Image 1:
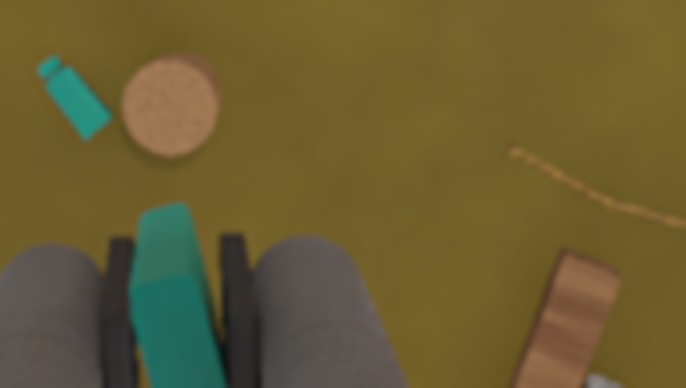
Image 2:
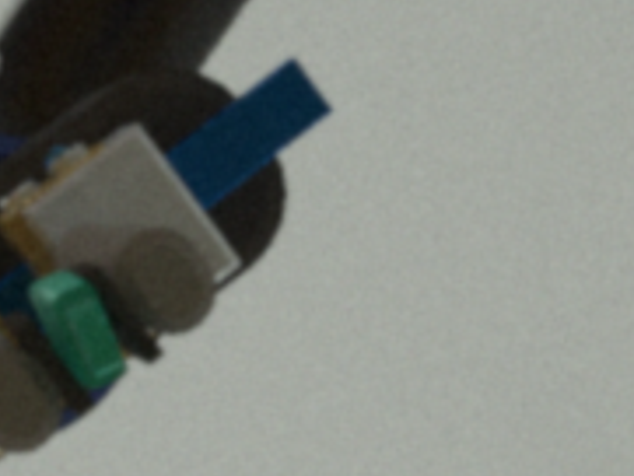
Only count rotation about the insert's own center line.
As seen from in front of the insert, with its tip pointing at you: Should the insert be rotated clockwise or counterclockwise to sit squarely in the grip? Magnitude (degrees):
counterclockwise, 14°

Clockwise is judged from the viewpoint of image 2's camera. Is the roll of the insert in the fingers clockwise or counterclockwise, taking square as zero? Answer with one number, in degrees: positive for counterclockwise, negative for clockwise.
-14
